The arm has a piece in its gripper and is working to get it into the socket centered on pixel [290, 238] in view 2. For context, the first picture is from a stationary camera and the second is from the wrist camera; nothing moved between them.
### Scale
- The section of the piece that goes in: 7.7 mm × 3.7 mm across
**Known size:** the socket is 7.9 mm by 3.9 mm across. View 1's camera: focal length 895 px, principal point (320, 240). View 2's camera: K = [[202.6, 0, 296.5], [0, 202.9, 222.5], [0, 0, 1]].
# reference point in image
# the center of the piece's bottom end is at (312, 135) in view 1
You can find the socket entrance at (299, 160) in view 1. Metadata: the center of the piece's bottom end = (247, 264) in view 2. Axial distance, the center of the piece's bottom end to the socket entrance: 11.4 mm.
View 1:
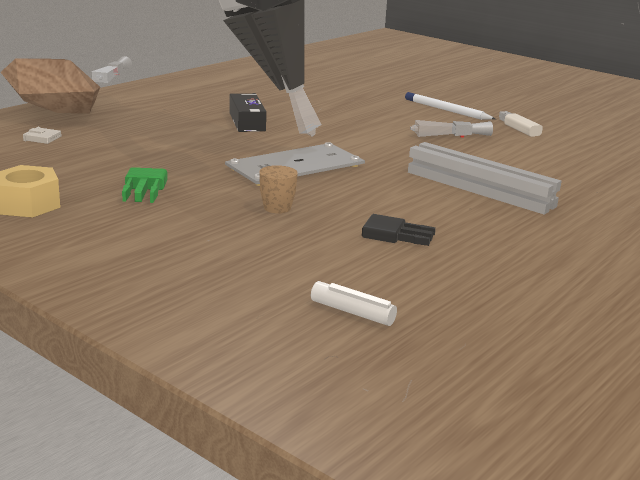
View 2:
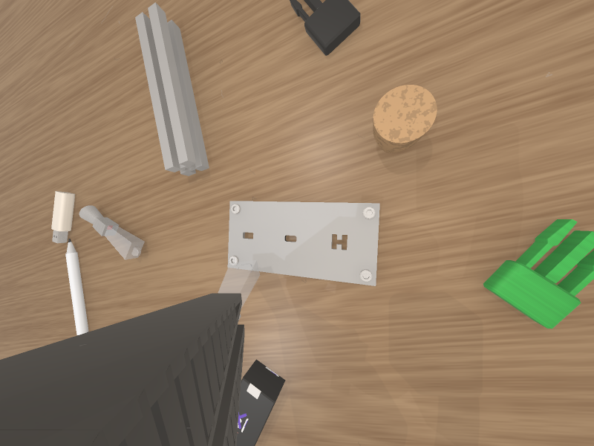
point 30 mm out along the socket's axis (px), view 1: (300, 122)
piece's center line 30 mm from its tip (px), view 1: (299, 100)
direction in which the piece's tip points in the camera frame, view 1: [0.35, 0.87, 0.34]
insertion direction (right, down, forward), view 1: [-0.05, 0.91, 0.42]
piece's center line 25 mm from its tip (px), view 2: (235, 289)
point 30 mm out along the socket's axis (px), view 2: (270, 243)
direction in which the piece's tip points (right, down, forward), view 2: [0.00, -0.29, 0.96]
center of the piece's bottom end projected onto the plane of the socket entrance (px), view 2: (256, 261)
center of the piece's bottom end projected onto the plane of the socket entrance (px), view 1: (312, 149)
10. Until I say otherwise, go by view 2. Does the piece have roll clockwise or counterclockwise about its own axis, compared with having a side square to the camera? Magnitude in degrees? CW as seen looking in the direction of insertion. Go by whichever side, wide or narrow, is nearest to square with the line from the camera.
counterclockwise, 35°
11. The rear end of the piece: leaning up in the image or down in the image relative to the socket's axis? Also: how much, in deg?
down, 21°
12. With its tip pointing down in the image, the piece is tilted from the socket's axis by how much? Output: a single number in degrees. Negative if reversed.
-21
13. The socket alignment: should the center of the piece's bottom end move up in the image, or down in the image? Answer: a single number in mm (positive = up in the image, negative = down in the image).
7
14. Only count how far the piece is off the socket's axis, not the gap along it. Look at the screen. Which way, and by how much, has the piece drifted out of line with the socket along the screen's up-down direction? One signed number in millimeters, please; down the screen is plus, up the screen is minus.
+7 mm
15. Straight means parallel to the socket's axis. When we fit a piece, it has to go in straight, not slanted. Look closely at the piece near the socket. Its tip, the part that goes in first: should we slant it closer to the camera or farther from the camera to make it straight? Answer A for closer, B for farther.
A
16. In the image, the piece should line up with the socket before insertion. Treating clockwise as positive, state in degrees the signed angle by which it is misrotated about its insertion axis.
-8°
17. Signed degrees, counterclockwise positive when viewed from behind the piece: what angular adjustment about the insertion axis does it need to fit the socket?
-8
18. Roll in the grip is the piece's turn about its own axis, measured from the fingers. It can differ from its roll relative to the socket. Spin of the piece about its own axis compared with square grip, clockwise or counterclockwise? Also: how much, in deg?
counterclockwise, 8°
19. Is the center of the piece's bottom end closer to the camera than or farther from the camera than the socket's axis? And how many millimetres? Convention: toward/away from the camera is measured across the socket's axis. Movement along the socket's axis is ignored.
farther, 28 mm
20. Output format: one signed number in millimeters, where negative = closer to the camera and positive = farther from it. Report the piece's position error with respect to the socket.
28
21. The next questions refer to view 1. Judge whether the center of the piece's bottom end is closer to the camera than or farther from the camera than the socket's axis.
farther
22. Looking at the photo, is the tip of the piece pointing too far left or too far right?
It's pointing too far right.
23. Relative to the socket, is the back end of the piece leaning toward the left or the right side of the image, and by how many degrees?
Toward the left side, 23 degrees
